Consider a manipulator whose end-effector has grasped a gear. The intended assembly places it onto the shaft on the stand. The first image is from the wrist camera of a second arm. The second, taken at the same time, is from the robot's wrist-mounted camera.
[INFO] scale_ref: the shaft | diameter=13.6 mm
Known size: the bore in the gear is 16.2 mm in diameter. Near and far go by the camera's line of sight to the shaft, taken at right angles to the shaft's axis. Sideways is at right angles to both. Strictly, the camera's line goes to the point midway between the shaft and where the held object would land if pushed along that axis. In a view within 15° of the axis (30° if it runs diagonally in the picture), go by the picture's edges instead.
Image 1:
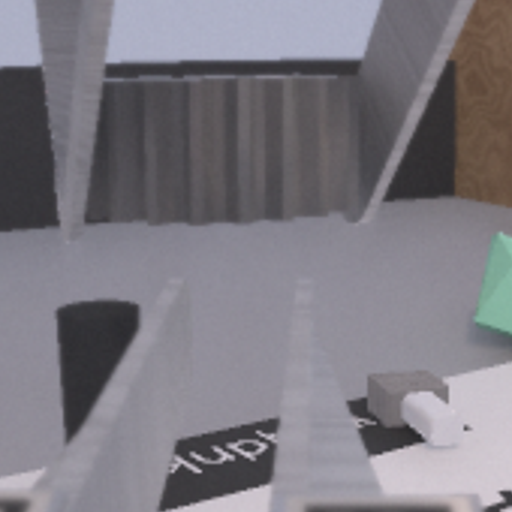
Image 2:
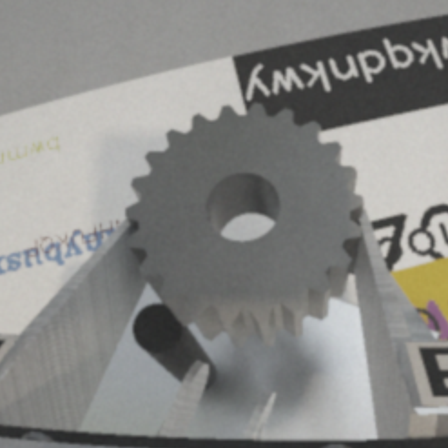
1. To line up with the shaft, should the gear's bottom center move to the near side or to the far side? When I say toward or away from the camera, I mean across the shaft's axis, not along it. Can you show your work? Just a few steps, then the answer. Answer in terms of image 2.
Image 2: bottom at (251, 243), shaft at (157, 327)
Image 1: bottom at (214, 204), shaft at (97, 309)
Let g be the gap along the axis, d the offset away from image 2's camera, and s the offset to the right in image 2
s ≈ 31.0 mm
In image 2 it looks 0.2 mm out along the axis: 0.31 g + 0.91 d - 0.26 s = 0.2
In image 1 it looks 17.9 mm out along the axis: 0.98 g + 0.17 d + 0.13 s = 17.9
Solving: g = 13.4 mm, d = 4.5 mm
So: near side

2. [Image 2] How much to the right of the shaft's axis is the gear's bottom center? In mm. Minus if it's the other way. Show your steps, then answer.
Bottom at (251, 243), shaft at (157, 327)
Gap along the axis ≈ 13.3 mm
Pushed straight on, it lands at (254, 261)
Its miss has a component of 117.1 px right
Scale that way ≈ 3.78 px/mm
Offset = 117.1 / 3.78 = 31.0 mm
So: 31.0

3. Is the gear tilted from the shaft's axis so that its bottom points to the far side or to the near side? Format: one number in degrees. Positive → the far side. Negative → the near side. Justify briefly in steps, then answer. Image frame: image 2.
If it were straight, the gear would be seen about 21° from end-on
It's seen about 21° from end-on
Its upper end leans 21 - 21 = 0°
So: 0
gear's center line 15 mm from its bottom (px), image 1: (213, 121)
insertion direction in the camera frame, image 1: [0.00, 0.98, 0.22]
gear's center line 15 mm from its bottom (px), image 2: (246, 220)
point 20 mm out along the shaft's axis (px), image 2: (139, 307)
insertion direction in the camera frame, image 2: [0.00, 0.38, 0.92]
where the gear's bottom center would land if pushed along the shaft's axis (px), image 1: (216, 276)

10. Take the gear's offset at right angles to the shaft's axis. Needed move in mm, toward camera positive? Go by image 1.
23.6 mm

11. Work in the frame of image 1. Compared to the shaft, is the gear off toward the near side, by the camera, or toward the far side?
Toward the far side, 23.6 mm.
